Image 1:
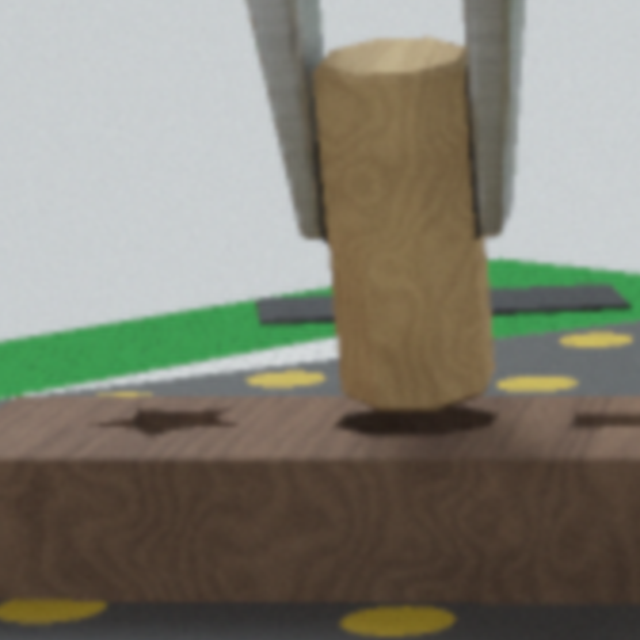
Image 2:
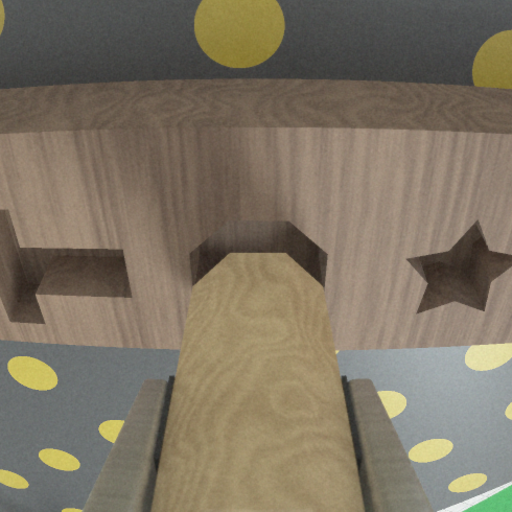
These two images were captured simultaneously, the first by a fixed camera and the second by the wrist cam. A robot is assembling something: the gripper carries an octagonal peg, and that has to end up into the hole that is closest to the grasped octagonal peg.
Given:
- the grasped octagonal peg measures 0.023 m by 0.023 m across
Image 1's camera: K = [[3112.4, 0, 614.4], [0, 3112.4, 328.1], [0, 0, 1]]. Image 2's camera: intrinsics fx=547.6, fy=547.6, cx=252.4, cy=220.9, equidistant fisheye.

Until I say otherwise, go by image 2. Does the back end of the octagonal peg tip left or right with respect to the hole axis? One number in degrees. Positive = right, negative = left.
0
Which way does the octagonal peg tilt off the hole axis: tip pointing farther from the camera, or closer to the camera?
farther
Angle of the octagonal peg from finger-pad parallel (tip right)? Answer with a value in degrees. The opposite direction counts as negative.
0
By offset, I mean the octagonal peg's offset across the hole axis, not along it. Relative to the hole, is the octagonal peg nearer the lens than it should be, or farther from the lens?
Farther
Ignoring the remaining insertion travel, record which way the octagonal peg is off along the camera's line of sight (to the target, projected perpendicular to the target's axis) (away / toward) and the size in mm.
Away, 3 mm
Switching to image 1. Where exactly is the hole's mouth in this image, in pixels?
(416, 420)
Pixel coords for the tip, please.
(418, 387)
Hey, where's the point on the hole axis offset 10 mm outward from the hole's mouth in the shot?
(413, 357)
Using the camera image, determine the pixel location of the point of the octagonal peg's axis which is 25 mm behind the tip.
(407, 236)
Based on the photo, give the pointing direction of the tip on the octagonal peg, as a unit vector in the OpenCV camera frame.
[0.05, 0.94, 0.34]
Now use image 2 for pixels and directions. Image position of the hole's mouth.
(258, 275)
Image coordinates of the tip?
(257, 305)
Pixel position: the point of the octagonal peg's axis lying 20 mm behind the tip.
(257, 377)
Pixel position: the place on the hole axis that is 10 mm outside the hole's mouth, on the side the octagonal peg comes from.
(258, 314)
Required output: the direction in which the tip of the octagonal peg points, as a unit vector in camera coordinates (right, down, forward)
[0.01, -0.41, 0.91]
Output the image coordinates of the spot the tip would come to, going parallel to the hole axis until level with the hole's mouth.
(258, 288)
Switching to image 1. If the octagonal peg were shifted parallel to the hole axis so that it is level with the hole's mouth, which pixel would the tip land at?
(419, 416)
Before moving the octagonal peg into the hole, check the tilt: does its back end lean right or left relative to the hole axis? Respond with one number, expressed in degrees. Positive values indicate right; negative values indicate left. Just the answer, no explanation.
-2
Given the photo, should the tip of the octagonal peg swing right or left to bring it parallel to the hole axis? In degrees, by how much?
2° left
